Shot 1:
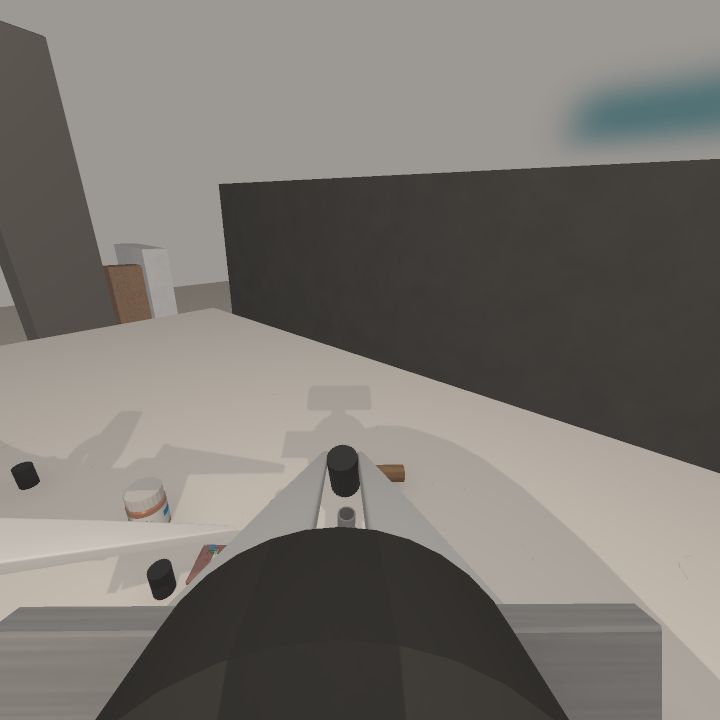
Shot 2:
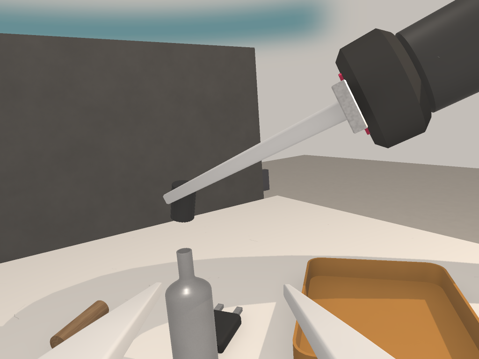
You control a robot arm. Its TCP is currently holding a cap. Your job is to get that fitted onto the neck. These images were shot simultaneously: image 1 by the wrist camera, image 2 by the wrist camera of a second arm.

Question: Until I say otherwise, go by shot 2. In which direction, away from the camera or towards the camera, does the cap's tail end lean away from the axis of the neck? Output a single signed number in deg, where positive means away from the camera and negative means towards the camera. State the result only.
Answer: -12.0

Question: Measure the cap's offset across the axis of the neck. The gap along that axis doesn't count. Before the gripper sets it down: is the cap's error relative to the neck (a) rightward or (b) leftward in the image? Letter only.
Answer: a

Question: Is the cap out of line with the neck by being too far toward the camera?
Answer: Yes
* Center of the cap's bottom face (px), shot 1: [345, 483]
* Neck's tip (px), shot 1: [346, 513]
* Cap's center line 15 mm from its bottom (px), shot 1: [343, 467]
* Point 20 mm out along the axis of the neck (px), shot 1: [347, 488]
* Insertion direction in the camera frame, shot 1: [-0.05, 0.93, 0.38]
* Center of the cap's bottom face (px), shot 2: [182, 216]
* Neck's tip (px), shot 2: [184, 250]
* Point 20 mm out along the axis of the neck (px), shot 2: [181, 224]
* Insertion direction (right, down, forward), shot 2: [0.07, 0.98, 0.19]
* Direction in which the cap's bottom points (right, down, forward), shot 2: [-0.11, 0.93, 0.35]
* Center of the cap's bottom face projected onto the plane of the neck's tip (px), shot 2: [186, 251]
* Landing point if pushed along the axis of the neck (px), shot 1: [344, 517]

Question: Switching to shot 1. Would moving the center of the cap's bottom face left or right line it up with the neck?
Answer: Right
